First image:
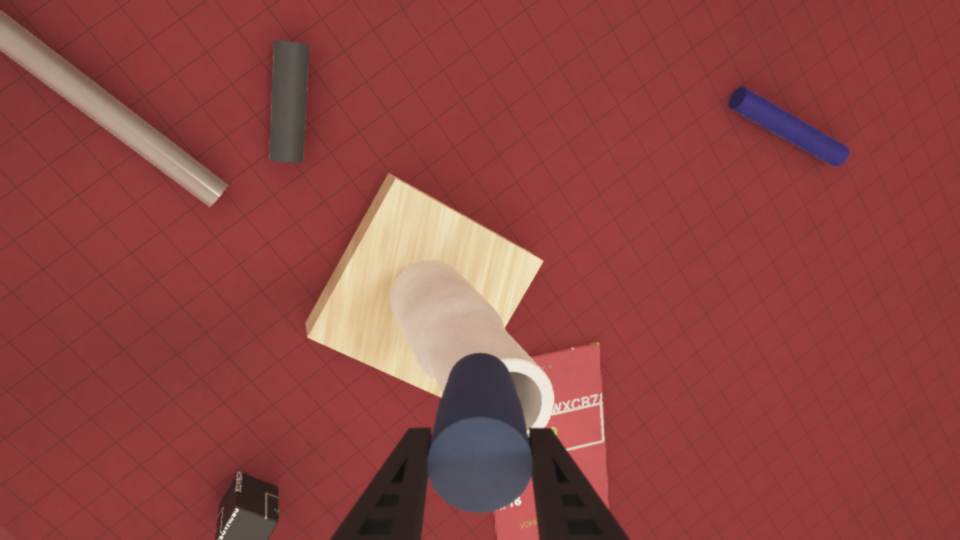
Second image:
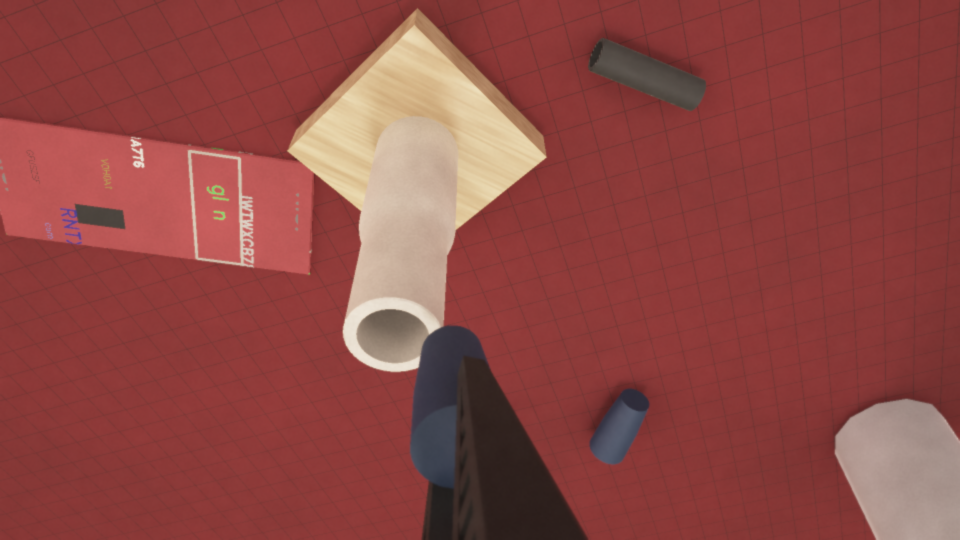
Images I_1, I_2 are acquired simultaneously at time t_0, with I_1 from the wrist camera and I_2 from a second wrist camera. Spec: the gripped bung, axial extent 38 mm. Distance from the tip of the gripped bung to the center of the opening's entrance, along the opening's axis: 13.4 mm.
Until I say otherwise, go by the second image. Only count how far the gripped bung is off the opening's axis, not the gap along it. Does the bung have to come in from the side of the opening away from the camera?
No
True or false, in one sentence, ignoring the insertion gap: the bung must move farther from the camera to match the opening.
True, it must move farther from the camera.
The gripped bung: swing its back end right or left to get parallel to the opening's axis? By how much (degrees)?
left, 2.6°
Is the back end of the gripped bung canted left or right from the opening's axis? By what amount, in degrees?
right, 2.6°
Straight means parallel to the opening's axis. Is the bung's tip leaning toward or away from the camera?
It's leaning away from the camera.
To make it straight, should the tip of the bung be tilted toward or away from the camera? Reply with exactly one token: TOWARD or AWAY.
TOWARD
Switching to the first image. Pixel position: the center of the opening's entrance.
[507, 406]
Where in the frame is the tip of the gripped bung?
[479, 382]
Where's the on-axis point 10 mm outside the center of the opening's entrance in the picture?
[519, 423]
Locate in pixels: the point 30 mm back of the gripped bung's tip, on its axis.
[479, 444]
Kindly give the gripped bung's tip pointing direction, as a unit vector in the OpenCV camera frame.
[0.00, -0.25, 0.97]
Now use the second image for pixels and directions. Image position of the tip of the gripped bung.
[451, 352]
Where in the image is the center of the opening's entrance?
[392, 336]
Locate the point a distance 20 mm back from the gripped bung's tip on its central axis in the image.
[455, 397]
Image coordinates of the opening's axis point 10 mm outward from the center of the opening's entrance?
[389, 363]
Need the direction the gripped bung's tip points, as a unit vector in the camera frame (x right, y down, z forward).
[-0.08, -0.38, 0.92]
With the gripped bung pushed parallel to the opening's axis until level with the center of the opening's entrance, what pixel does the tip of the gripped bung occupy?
[453, 316]
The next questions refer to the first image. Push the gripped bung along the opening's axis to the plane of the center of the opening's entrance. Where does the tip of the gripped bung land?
[465, 361]
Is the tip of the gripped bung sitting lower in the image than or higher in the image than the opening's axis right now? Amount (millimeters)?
higher, 13 mm
